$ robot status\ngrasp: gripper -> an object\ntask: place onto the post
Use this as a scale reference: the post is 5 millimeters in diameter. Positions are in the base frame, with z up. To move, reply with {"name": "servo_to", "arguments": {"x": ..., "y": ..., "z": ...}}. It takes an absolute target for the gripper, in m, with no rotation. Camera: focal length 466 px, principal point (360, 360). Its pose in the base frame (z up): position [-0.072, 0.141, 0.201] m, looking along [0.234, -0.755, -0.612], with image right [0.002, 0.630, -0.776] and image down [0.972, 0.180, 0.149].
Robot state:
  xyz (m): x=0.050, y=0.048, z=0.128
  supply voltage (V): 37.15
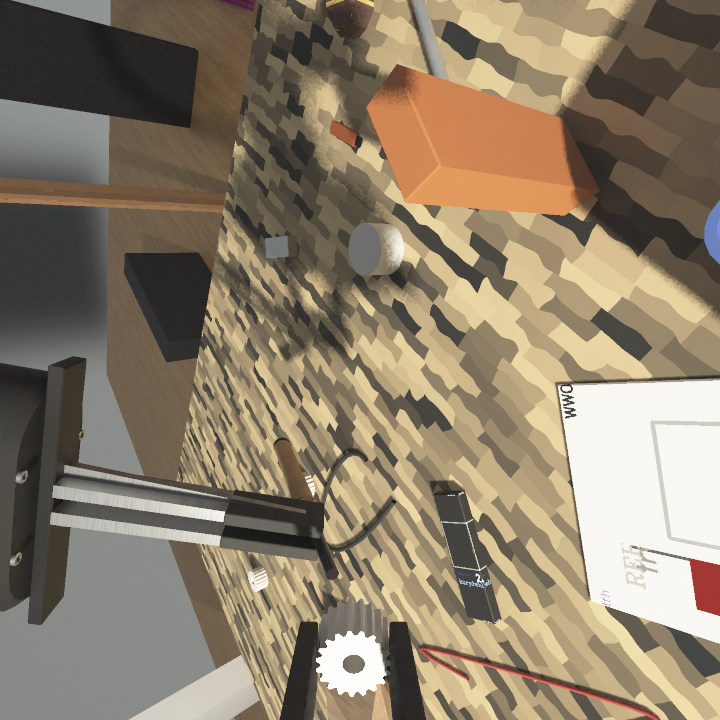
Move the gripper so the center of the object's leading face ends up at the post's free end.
{"name": "servo_to", "arguments": {"x": 0.050, "y": 0.022, "z": 0.118}}
